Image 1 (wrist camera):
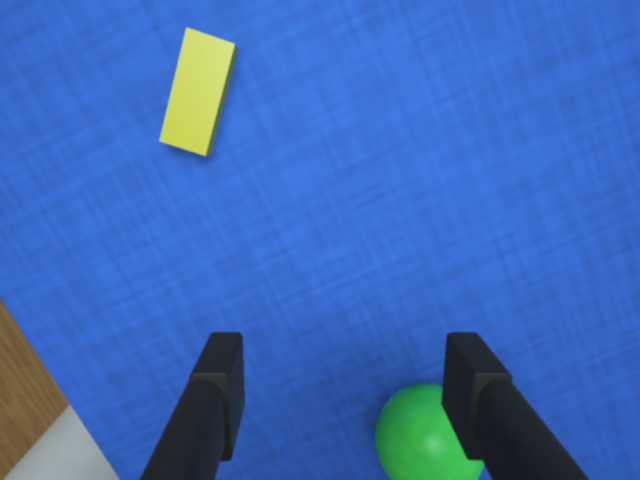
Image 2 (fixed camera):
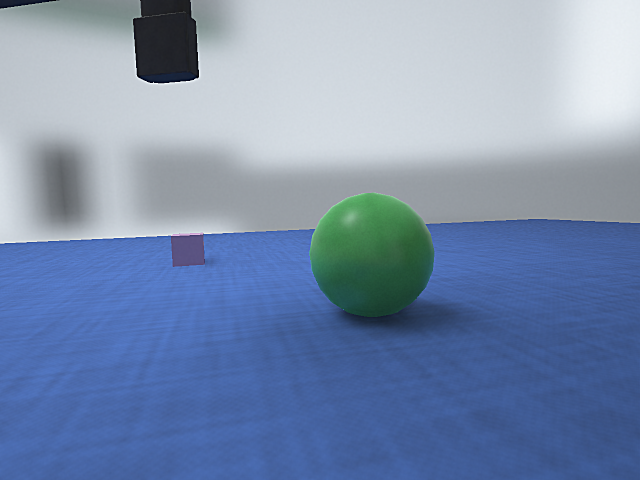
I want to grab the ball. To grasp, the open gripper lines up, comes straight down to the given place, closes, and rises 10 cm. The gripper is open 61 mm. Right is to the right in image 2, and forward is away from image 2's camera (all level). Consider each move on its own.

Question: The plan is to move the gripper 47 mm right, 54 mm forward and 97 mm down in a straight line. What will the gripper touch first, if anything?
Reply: Nothing

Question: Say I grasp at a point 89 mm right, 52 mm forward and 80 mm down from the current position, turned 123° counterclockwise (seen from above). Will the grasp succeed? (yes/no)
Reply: yes

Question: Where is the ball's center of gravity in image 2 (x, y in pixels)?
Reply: (370, 254)
